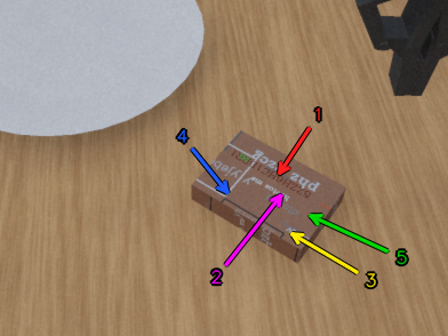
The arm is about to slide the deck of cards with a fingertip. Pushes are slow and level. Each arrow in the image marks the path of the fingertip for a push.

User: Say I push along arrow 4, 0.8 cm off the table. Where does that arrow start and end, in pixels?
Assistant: From (192, 149) to (227, 192)

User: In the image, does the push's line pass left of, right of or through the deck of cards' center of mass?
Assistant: Left of it

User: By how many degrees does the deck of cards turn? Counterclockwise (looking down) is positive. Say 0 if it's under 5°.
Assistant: 20
